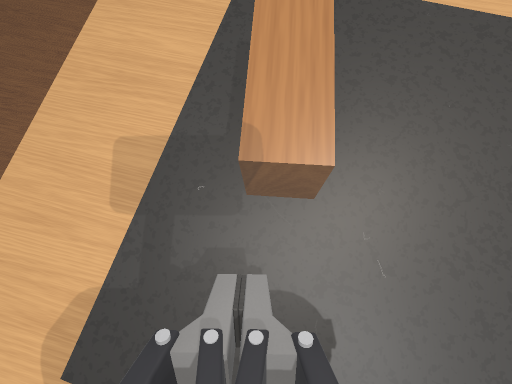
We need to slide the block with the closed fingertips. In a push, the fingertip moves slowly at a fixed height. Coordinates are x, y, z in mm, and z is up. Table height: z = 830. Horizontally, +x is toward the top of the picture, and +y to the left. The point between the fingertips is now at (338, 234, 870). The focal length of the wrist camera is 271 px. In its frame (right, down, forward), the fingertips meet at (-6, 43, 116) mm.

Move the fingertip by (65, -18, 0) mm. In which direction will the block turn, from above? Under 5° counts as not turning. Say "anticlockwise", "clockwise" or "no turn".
no turn

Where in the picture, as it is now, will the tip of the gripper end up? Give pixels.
(281, 154)

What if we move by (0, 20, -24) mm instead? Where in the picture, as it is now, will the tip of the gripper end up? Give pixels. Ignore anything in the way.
(207, 289)

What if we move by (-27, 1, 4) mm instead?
(238, 367)

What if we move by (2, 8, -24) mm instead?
(231, 286)

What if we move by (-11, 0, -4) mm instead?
(243, 318)

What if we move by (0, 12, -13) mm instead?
(219, 291)

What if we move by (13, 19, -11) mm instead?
(206, 263)

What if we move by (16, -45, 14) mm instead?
(354, 252)

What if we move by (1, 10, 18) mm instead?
(210, 293)
